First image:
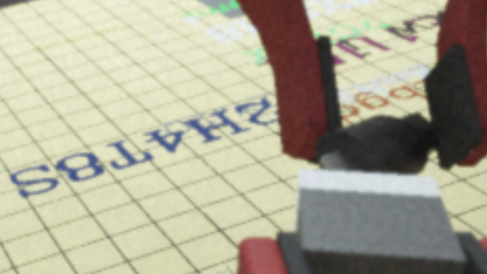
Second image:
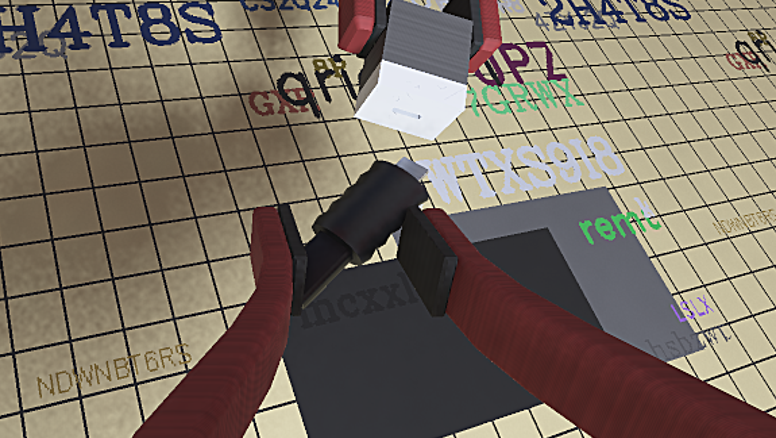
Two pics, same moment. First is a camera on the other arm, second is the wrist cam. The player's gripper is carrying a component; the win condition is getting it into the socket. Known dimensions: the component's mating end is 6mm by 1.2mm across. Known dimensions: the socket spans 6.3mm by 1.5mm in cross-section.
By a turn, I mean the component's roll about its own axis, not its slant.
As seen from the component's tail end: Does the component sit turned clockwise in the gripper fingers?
No

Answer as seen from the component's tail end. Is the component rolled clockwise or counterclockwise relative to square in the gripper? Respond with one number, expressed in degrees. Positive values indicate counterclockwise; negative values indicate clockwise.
25

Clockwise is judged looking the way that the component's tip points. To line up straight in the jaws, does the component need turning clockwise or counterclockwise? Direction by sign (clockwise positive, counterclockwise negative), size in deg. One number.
25
